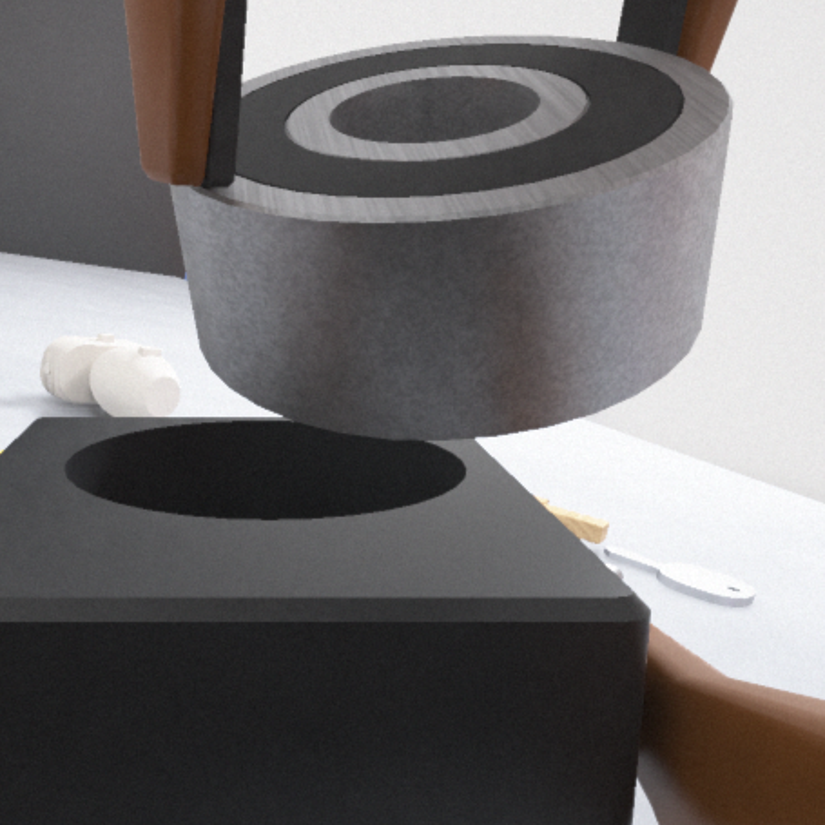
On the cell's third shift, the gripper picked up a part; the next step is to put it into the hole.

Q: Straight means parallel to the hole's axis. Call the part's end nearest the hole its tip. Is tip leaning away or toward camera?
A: away
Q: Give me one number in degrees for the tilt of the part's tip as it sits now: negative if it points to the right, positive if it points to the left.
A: -5.4°
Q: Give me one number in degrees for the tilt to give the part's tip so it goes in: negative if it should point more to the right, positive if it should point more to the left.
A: +5.4°
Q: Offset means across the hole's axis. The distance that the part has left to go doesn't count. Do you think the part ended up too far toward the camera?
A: Yes
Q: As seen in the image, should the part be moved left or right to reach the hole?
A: Left
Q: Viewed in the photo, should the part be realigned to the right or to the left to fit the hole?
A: Left
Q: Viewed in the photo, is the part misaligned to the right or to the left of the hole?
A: Right
